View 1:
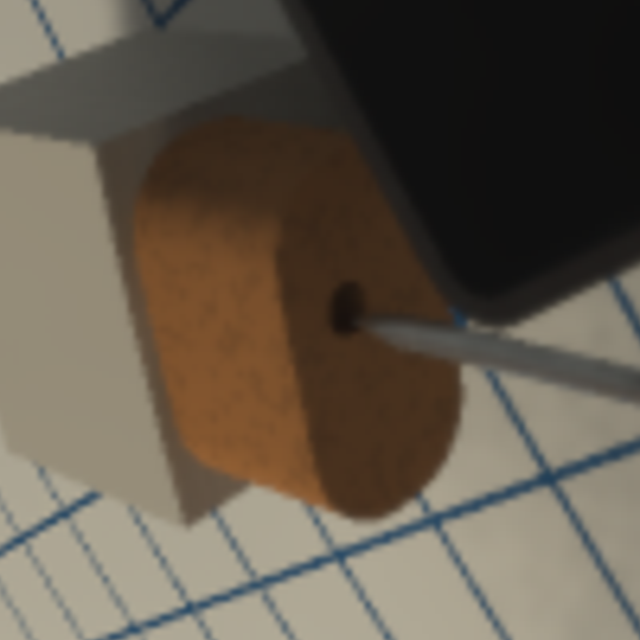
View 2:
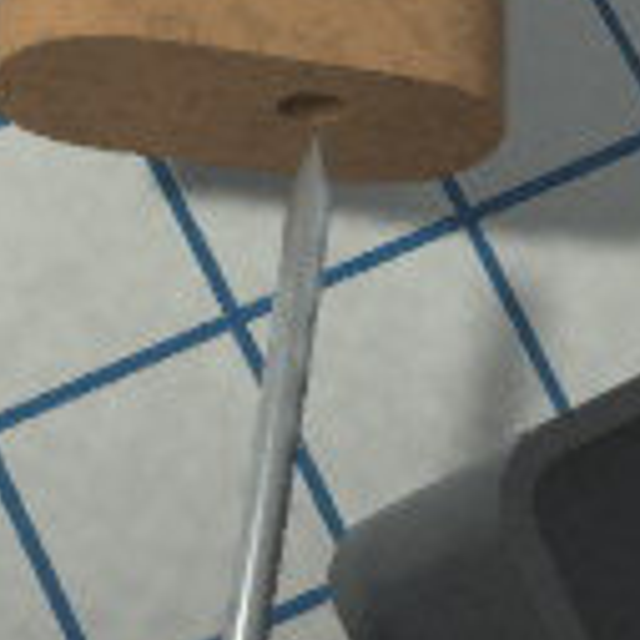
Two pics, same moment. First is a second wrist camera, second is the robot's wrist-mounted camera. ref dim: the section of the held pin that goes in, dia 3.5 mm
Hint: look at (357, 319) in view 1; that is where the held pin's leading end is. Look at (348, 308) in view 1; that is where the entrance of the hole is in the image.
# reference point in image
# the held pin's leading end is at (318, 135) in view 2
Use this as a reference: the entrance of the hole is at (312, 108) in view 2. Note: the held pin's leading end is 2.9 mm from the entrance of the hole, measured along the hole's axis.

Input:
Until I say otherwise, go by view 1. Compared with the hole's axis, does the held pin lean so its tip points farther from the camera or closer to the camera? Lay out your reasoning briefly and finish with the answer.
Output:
Tip at (357, 319)
20 mm back along its center line: (525, 359)
If it were straight, that would be at (510, 357)
The difference has a component of 16.6 px farther from the camera
At about 6.47 px/mm, that's 16.6 / 6.47 = 2.6 mm
Its tail end leans asin(2.6 / 20) = 7° that way, so its tip points closer to the camera
Answer: closer

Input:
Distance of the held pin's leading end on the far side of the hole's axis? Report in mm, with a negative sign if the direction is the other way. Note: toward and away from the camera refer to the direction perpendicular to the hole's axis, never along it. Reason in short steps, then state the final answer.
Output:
View 1: tip at (357, 319), hole at (348, 308)
View 2: tip at (318, 135), hole at (312, 108)
Let g be the gap along the axis, d the offset away from view 1's camera, and s the offset downward in view 1
s ≈ 0.8 mm
In view 1 it looks 1.1 mm out along the axis: 0.72 g + 0.69 d = 1.1
In view 2 it looks 0.5 mm across the axis (right is positive): -0.74 d - 0.67 s = 0.5
Solving: g = 2.9 mm, d = -1.4 mm
Answer: -1.4
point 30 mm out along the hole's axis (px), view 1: (582, 366)
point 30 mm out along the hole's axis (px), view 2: (295, 485)
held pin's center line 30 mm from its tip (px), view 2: (263, 521)
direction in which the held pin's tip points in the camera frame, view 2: [0.17, -0.98, 0.09]
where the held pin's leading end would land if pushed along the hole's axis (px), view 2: (319, 100)
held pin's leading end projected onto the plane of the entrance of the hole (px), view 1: (337, 314)

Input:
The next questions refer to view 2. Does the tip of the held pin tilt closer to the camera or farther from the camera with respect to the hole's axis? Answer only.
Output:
closer

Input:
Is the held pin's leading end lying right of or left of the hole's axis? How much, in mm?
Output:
right, 0.5 mm
